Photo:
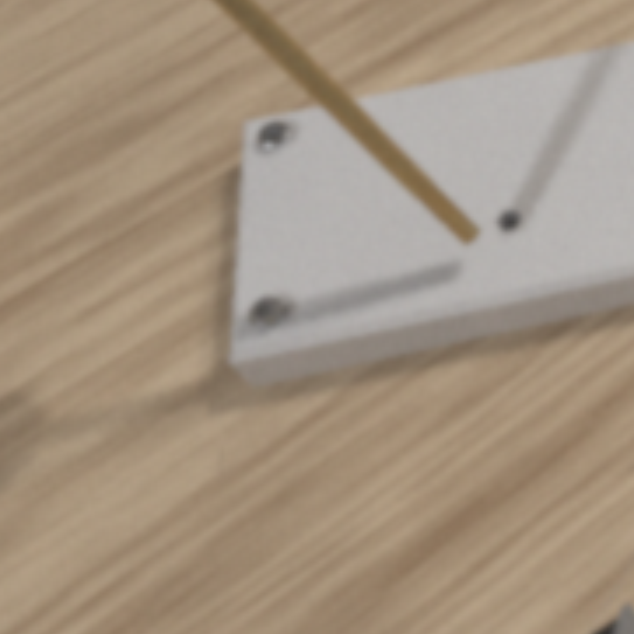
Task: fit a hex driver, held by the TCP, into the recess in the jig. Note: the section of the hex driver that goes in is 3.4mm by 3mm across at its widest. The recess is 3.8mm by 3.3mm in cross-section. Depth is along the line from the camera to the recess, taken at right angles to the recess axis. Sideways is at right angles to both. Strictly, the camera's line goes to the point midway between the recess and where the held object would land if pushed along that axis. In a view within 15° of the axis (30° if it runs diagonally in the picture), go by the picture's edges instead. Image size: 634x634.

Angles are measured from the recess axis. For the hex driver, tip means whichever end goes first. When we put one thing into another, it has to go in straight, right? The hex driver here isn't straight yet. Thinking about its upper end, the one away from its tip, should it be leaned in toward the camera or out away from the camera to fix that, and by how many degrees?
In toward the camera, 23 degrees.

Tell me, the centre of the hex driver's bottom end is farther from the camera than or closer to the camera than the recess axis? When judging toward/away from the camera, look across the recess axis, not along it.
Closer

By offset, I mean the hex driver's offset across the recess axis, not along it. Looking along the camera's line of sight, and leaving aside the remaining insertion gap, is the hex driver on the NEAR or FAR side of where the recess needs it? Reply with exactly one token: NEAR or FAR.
NEAR

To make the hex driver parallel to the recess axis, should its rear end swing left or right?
Right

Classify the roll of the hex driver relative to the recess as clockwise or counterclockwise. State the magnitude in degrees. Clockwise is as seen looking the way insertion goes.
Unclear from this view: probably between 8° clockwise and 33° counterclockwise. I'd look again from closer, or from another side.
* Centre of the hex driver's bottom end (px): (471, 236)
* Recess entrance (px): (508, 220)
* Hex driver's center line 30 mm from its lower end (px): (318, 84)
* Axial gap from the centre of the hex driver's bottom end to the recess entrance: 4.6 mm
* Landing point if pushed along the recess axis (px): (481, 253)
